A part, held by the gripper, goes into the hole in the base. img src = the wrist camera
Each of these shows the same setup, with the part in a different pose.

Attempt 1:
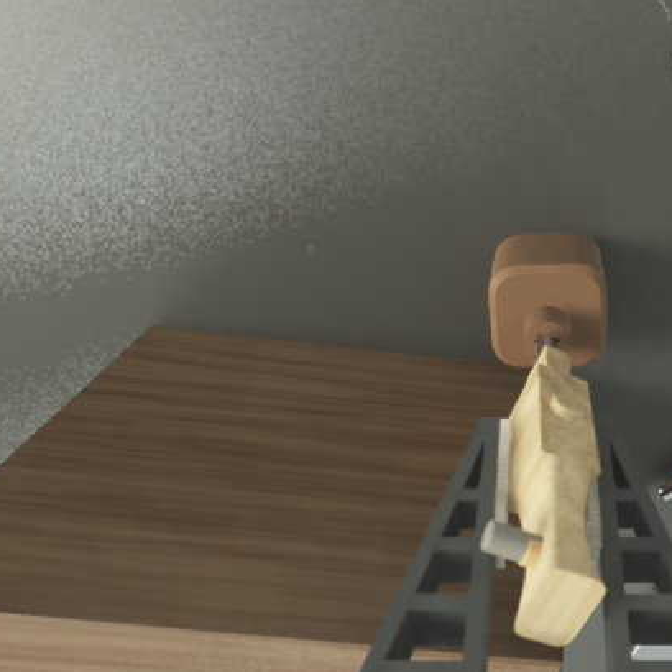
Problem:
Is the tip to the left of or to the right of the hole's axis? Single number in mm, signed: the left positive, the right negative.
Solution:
0.6
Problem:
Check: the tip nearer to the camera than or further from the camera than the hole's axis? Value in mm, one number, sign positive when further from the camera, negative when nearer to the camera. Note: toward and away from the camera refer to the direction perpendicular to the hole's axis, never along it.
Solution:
-1.6
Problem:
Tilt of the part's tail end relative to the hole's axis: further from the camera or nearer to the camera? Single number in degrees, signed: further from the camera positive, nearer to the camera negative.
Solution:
0
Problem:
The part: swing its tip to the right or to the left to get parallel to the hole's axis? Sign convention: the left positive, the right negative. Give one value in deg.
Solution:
-2
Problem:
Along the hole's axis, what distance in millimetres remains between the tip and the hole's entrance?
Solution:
1.2 mm

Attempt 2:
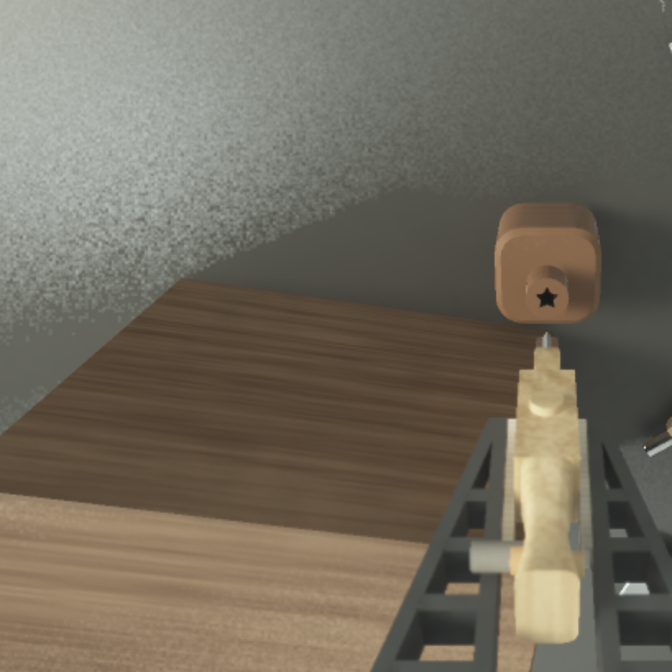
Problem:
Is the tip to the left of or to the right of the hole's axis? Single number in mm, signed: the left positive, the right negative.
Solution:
0.0
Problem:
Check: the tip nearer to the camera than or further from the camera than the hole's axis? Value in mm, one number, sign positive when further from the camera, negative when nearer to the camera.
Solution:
0.0
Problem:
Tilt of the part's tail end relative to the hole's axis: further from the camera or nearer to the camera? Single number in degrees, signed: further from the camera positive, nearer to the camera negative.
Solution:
0
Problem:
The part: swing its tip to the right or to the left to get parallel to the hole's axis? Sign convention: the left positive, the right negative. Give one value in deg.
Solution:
0
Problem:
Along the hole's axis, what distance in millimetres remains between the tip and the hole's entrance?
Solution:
22.0 mm

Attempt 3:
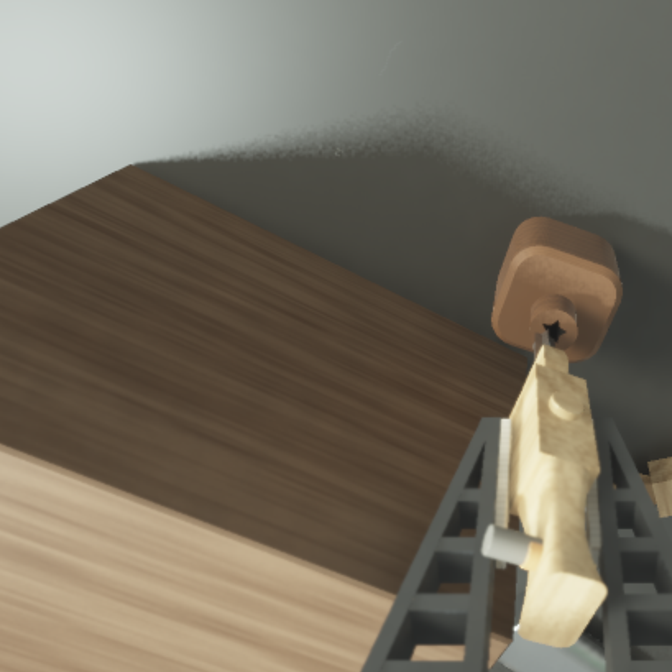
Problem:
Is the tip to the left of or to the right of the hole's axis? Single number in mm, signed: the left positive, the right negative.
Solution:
2.3
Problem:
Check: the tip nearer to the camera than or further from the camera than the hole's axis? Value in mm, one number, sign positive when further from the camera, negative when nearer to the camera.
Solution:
0.3
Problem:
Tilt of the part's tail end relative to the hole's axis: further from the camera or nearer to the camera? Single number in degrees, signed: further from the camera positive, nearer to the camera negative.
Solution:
1
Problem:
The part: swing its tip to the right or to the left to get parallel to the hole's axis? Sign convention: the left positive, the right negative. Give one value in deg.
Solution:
-2
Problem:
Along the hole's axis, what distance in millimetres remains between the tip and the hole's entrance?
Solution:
2.9 mm

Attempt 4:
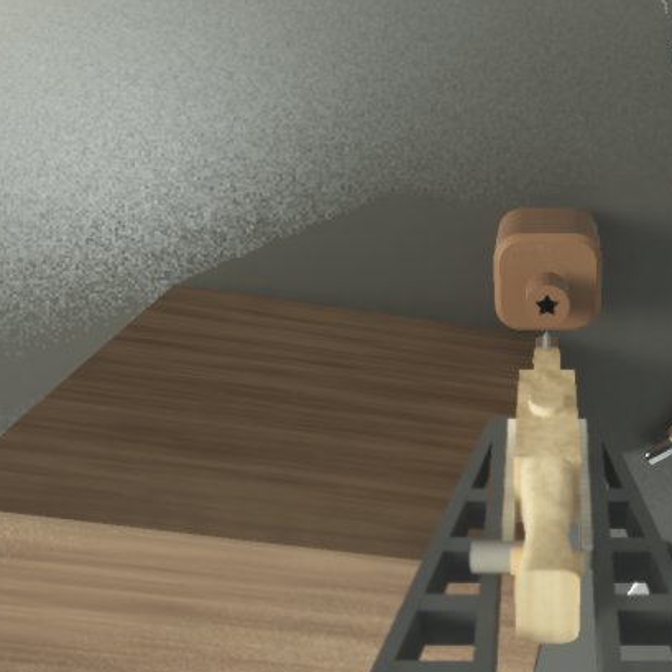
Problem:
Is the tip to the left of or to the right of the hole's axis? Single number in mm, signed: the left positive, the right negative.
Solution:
0.1
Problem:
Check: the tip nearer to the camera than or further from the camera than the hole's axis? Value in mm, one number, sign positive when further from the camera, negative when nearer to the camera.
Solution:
0.0
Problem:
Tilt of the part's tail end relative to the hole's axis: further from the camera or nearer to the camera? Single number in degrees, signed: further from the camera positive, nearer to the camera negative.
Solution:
0
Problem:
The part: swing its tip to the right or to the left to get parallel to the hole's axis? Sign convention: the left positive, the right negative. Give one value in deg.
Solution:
0
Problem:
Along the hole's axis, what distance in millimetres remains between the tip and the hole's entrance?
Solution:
17.7 mm

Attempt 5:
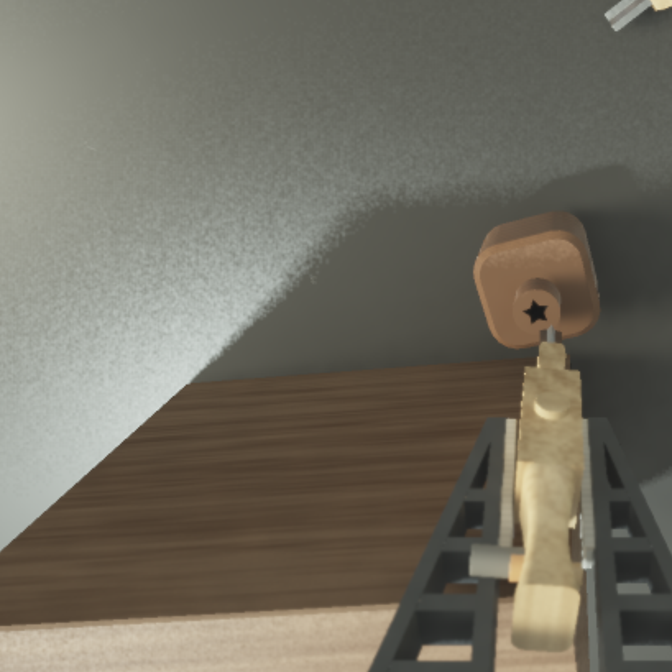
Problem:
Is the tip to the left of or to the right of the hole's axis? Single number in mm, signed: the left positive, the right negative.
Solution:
-3.5
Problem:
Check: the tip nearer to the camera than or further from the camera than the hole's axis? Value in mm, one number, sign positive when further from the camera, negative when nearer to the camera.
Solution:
2.7
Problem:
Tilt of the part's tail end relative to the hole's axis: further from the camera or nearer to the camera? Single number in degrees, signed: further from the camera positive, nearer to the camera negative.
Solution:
8
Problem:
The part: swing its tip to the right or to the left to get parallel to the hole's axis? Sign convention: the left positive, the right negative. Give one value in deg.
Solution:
-1
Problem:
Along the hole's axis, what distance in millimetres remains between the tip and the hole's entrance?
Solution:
5.3 mm

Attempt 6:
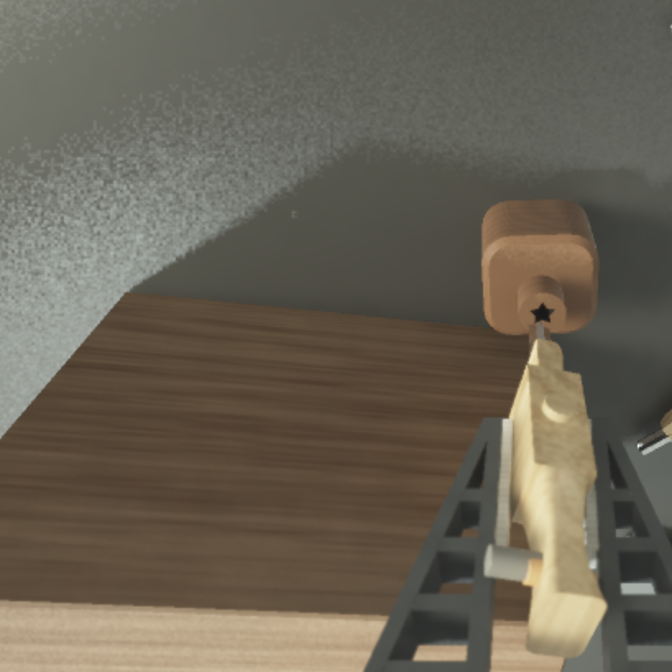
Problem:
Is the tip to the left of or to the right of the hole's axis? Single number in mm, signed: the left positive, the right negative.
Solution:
1.4
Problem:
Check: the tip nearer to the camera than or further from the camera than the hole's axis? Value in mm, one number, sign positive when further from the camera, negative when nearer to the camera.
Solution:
-0.6
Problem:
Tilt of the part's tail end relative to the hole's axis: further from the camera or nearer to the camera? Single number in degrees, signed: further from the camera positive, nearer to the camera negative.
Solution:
0
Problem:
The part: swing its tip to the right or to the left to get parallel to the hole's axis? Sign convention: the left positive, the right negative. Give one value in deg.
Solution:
1
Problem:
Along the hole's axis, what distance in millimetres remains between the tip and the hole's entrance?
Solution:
7.1 mm
